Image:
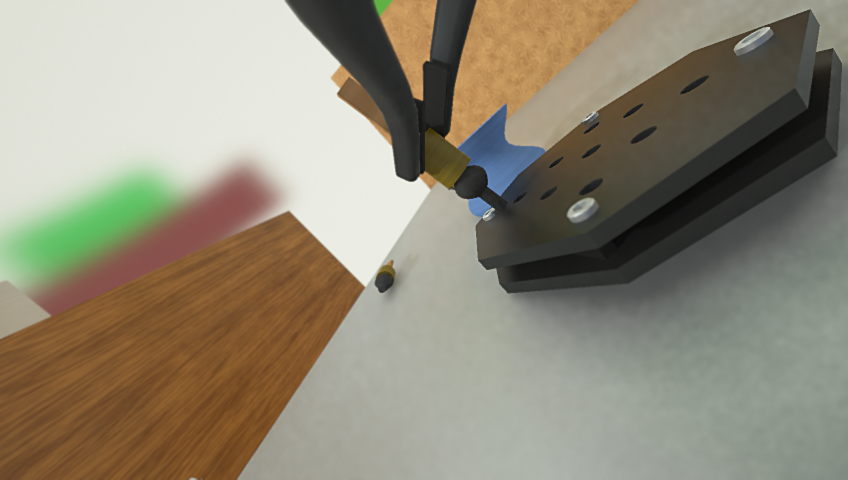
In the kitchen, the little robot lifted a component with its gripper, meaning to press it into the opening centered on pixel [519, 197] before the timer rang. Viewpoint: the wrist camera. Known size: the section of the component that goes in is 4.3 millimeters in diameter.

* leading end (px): (503, 206)
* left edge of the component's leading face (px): (498, 211)
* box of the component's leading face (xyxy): [498, 201, 507, 212]
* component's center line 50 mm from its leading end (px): (376, 111)
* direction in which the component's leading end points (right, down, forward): [0.81, 0.57, 0.15]

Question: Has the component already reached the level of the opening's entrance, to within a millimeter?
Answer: yes
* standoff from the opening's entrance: 0.6 mm
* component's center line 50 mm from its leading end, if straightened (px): (398, 85)
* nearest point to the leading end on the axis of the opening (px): (518, 196)
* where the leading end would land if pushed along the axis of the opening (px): (504, 208)

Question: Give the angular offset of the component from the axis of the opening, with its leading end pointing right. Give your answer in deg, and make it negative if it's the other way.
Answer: +11

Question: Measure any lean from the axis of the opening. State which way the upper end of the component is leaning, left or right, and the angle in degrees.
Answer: Left, 11 degrees

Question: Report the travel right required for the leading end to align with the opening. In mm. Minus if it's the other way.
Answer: +5.8

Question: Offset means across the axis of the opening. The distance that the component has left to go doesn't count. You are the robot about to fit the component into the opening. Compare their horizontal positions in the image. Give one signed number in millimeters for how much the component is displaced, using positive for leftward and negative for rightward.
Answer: +5.8 mm

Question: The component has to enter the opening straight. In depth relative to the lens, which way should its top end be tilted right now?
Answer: Away from the lens

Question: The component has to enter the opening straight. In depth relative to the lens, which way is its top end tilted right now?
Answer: Toward the lens
